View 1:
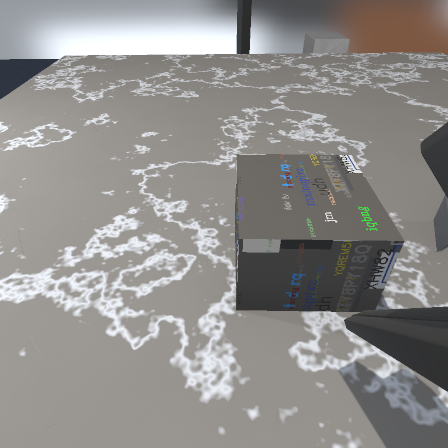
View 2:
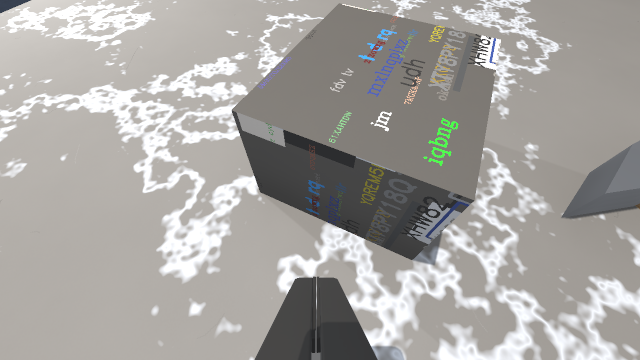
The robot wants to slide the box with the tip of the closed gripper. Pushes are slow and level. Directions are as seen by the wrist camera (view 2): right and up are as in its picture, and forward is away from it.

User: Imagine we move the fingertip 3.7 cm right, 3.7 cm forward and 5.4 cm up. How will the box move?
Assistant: It slides, and turns counterclockwise by about 15° (seen from above).

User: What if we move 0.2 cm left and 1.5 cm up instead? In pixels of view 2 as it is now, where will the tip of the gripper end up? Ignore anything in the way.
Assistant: (311, 237)

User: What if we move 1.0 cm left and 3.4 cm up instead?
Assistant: (285, 179)

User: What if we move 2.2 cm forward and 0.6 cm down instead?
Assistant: (317, 276)

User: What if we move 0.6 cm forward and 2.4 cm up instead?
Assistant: (316, 208)

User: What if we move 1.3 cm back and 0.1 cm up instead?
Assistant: (316, 298)

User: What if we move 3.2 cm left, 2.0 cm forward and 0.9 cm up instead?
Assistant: (238, 241)
